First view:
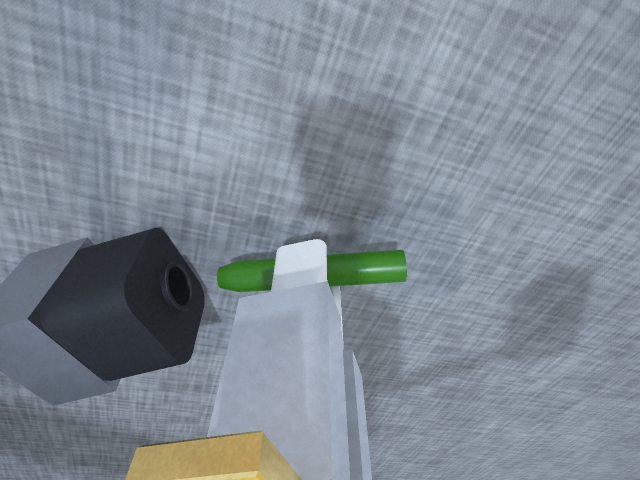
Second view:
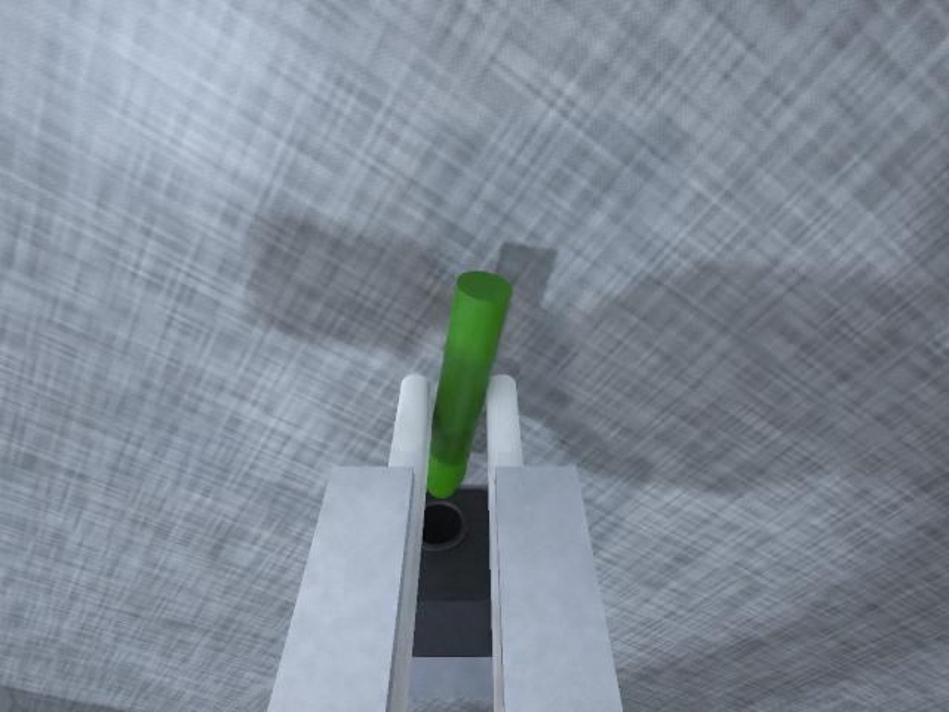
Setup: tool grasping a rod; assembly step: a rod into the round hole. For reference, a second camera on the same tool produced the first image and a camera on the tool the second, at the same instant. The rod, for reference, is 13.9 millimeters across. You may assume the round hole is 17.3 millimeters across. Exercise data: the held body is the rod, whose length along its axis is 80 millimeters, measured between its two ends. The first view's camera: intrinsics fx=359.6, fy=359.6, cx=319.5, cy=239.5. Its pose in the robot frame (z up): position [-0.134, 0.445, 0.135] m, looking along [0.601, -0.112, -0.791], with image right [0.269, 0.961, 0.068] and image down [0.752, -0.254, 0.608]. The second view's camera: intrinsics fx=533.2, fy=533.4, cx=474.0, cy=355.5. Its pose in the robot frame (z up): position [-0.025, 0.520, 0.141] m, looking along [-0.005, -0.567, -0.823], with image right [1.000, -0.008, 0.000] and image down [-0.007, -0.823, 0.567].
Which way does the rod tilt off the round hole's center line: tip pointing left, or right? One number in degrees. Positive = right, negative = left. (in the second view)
-10
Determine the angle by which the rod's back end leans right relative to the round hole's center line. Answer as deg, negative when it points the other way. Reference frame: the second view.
10
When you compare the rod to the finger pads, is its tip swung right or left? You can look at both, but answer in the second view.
left
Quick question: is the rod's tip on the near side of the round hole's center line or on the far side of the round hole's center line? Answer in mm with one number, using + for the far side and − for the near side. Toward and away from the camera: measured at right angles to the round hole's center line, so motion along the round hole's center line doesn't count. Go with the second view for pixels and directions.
0.3
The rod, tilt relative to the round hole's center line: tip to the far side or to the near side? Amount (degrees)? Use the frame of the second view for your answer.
5 degrees to the far side
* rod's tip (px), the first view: [220, 277]
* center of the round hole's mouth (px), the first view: [180, 285]
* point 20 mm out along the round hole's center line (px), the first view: [223, 274]
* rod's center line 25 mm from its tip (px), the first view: [276, 274]
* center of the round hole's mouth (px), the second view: [437, 522]
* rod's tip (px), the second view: [440, 486]
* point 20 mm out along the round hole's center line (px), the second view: [434, 483]
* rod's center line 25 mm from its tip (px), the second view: [451, 436]
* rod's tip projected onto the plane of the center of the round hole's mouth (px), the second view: [443, 520]
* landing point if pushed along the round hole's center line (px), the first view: [183, 287]
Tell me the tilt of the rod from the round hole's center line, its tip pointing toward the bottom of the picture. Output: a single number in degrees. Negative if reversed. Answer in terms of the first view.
-11
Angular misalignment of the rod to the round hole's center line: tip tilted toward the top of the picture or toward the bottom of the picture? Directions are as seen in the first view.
up
